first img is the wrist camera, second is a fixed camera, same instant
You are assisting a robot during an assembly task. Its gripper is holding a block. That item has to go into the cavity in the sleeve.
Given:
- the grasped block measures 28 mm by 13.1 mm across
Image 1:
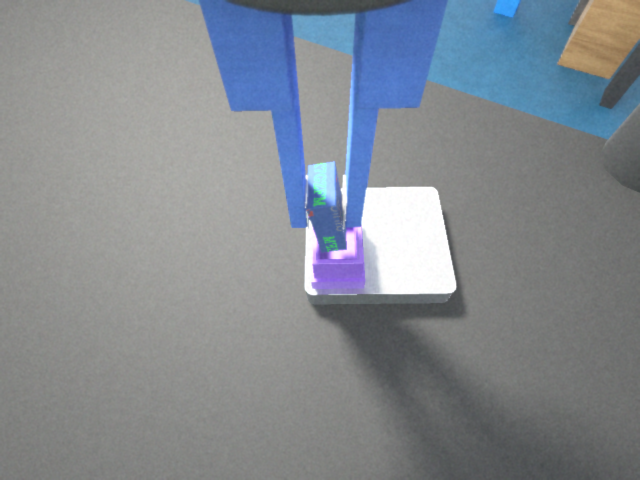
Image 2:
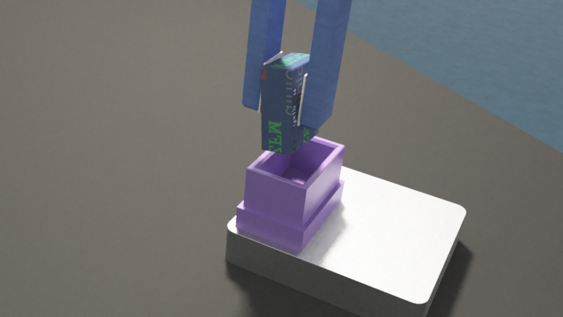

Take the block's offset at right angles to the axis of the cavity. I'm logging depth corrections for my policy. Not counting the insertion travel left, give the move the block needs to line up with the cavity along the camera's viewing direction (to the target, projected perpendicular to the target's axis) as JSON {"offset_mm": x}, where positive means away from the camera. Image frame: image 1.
{"offset_mm": 6}
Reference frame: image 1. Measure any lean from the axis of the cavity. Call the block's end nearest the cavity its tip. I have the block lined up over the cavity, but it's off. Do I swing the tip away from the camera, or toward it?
Away from the camera.
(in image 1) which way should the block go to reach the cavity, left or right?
right
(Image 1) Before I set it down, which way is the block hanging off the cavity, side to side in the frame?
Left
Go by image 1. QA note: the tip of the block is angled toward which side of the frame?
Right
